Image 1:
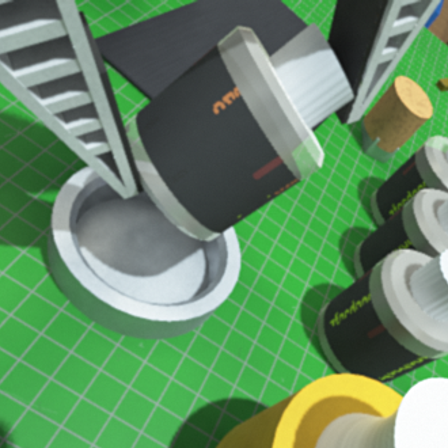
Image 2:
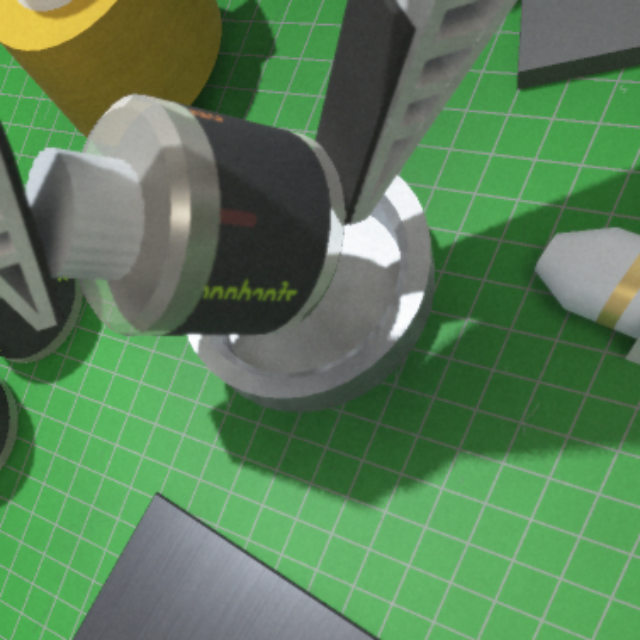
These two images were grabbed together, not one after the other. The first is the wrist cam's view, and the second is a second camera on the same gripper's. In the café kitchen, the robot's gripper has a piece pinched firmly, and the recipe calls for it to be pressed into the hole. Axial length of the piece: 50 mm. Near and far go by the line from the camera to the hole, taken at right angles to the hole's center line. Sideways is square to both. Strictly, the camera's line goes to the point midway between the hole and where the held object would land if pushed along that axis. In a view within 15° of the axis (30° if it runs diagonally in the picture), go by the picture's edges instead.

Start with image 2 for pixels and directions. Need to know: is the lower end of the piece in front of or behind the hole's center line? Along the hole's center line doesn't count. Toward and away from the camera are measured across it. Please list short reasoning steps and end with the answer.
Image 2: leading end at [279, 239], hole at [295, 274]
Image 1: leading end at [168, 185], hole at [154, 234]
Let g be the gap along the axis, d the offset away from image 2's camera, and s the offset to the right in image 2
s ≈ 0.8 mm
In image 2 it looks 7.4 mm out along the axis: 0.5 g + 0.87 d = 7.4
In image 1 it looks 13.6 mm out along the axis: 0.65 g - 0.56 d - 0.51 s = 13.6
Solving: g = 19.3 mm, d = -2.6 mm
=> in front
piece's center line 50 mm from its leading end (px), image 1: [333, 61]
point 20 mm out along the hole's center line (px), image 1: [175, 190]
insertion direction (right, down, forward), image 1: [-0.42, 0.43, 0.80]
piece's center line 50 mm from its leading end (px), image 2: [48, 214]
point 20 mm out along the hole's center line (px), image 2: [269, 230]
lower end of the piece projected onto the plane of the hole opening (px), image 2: [303, 280]
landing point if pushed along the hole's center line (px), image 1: [149, 227]
